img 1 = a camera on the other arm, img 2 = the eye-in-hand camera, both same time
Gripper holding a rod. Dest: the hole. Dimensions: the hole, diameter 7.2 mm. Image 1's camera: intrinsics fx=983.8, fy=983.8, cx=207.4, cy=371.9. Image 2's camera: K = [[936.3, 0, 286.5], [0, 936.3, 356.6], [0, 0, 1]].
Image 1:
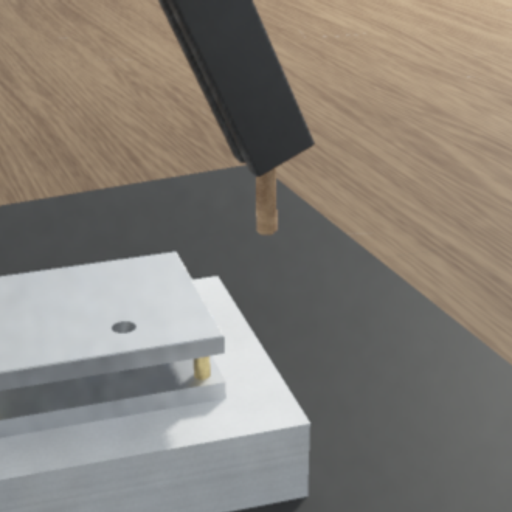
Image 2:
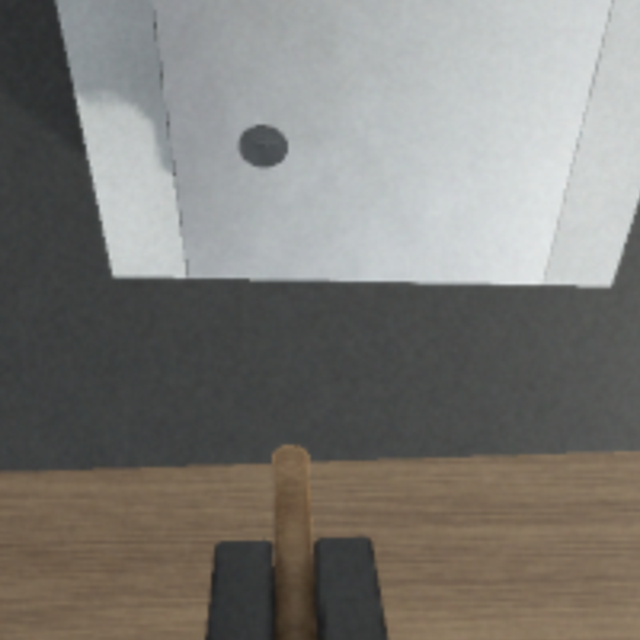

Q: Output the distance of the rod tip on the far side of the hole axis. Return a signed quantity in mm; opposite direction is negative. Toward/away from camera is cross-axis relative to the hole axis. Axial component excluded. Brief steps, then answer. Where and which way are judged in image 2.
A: Image 2: tip at (290, 451), hole at (263, 146)
Image 1: tip at (266, 233), hole at (123, 327)
Let g be the gap along the axis, d the offset away from image 2's camera, and s the offset to the right in image 2
s ≈ 7.8 mm
In image 2 it looks 47.2 mm out along the axis: 0.57 g + 0.82 d - 0.04 s = 47.2
In image 1 it looks 23.5 mm out along the axis: 0.87 g + 0.03 d + 0.49 s = 23.5
Solving: g = 21.1 mm, d = 43.3 mm
So: 43.3
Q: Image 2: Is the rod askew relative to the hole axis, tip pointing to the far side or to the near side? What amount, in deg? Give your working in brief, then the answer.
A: Tip at (290, 451)
30 mm back along its center line: (296, 624)
If it were straight, that would be at (280, 623)
The difference has a component of 0.1 px to the far side
At about 3.37 px/mm, that's 0.1 / 3.37 = 0.0 mm
Its back end leans asin(0.0 / 30) = 0° that way
So: 0°
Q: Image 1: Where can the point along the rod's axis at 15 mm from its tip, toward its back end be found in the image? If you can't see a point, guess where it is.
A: (266, 181)
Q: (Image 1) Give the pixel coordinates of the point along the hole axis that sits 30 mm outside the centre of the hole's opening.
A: (115, 229)
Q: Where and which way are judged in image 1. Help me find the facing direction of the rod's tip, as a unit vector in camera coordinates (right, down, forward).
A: [0.04, 0.88, 0.47]
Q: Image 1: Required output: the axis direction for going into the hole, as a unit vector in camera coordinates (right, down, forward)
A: [0.03, 0.85, 0.53]
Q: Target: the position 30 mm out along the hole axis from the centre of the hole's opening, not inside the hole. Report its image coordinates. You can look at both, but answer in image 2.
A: (246, 290)
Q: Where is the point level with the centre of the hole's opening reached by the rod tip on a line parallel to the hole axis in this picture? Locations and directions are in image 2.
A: (295, 356)
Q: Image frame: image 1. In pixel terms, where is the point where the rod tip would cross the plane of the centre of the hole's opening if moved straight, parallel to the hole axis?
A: (266, 298)
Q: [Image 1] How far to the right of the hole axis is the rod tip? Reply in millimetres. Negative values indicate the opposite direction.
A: 41.7
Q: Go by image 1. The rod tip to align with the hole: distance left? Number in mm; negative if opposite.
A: 41.7
